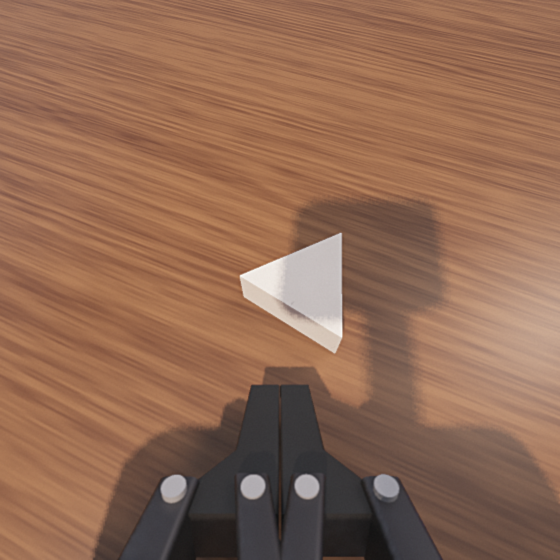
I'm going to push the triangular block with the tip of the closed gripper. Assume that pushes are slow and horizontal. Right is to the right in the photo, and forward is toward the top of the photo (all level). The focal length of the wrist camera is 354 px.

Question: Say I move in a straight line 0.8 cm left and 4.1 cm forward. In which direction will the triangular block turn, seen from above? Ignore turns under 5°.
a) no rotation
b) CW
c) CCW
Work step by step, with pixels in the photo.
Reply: The push goes from [279, 403] to [257, 277].
In the photo, it goes mostly up.
The center of mass is at [306, 290].
The push's line passes left of the center of mass.
Pushing up, left of the center of mass, turns it clockwise.
Answer: b

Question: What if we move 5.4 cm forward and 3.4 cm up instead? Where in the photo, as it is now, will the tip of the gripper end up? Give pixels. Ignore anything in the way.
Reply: [279, 174]
